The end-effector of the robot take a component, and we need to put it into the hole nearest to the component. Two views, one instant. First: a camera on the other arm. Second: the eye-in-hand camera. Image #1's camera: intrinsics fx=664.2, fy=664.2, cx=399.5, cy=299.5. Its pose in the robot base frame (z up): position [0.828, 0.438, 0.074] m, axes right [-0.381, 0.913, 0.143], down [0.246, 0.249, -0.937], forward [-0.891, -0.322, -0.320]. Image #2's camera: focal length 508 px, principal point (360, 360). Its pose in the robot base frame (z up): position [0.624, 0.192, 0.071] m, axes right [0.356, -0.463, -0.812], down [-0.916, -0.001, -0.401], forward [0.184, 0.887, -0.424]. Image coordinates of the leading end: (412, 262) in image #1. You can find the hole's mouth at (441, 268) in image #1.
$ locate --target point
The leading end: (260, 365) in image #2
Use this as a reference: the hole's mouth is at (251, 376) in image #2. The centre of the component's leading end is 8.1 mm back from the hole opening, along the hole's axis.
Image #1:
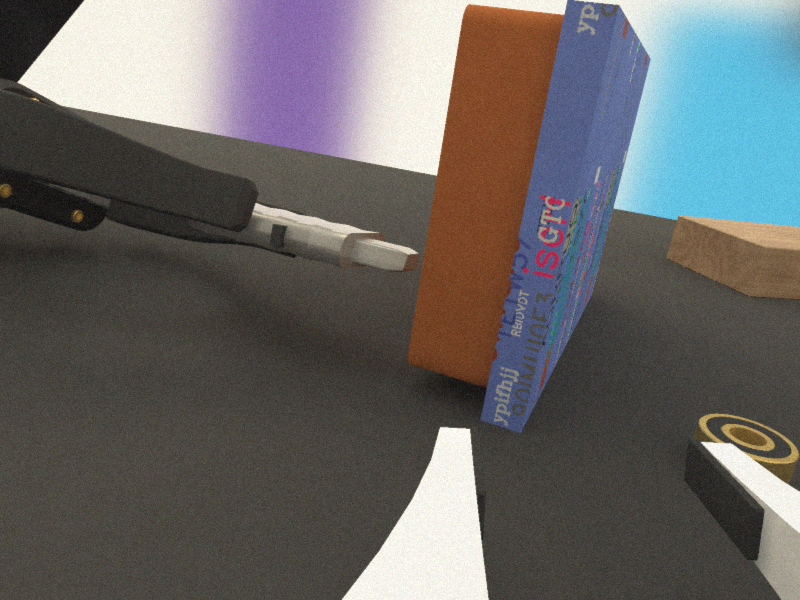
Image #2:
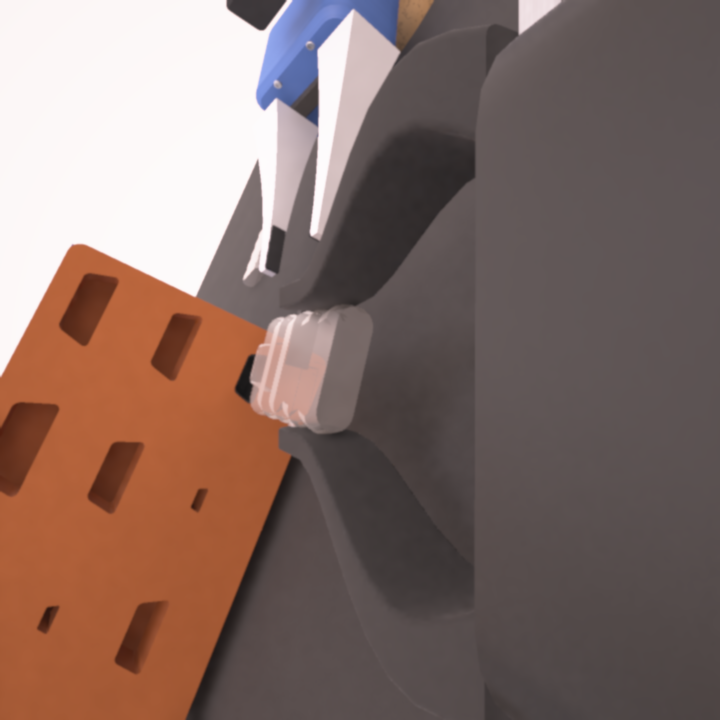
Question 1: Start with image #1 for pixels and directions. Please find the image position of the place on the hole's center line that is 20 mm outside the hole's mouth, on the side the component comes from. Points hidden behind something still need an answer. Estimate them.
(382, 253)
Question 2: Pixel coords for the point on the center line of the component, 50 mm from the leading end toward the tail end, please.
(271, 227)
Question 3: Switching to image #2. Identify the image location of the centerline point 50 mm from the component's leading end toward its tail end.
(312, 367)
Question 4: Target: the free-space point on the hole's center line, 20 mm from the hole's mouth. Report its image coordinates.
(267, 378)
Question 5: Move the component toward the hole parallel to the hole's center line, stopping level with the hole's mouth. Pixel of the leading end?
(254, 365)
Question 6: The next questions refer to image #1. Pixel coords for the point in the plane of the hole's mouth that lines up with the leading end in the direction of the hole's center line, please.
(436, 268)
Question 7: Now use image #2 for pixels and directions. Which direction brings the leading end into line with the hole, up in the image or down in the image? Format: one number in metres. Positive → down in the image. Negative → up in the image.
0.0044
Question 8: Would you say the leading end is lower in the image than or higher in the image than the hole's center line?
higher
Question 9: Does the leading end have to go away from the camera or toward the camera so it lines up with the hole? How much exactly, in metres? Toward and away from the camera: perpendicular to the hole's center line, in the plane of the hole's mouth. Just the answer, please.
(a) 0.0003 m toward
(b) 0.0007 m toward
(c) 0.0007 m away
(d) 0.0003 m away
b
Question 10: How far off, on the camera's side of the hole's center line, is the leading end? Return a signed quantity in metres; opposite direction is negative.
-0.0007
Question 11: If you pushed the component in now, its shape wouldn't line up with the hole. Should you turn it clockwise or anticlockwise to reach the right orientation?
Turn it clockwise.
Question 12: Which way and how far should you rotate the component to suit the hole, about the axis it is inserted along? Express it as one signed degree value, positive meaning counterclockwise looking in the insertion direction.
-9°
